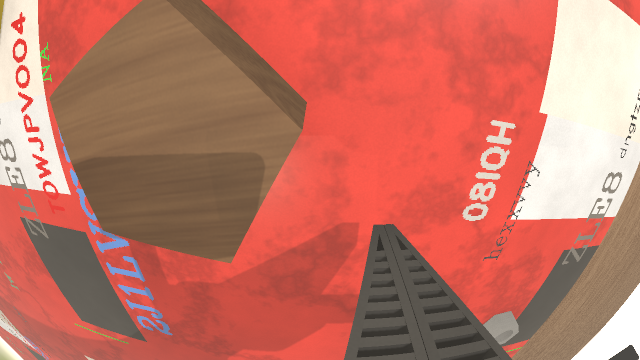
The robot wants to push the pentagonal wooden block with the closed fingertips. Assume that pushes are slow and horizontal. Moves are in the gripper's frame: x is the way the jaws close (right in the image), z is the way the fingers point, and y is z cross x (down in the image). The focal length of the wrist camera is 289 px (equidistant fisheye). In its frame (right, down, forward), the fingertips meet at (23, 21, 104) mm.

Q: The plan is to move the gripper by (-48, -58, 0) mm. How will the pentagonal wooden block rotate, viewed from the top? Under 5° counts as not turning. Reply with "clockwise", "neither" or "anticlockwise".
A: anticlockwise
